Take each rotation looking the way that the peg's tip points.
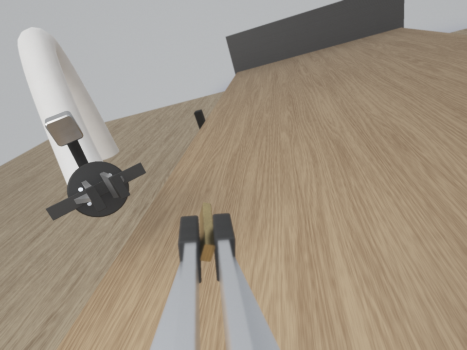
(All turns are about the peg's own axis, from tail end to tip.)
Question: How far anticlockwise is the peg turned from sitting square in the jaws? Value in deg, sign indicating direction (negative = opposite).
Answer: -17

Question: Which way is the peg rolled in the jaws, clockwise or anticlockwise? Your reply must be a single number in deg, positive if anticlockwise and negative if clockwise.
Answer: -17
